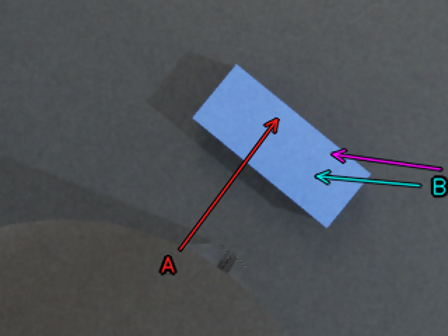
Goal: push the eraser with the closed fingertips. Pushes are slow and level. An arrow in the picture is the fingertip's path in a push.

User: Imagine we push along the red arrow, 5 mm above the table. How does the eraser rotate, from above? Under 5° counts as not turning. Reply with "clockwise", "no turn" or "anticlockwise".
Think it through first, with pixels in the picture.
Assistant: The push goes from [180, 249] to [276, 119].
In the picture, it goes mostly up.
The center of mass is at [282, 145].
The push's line passes left of the center of mass.
Pushing up, left of the center of mass, turns it clockwise.
Answer: clockwise
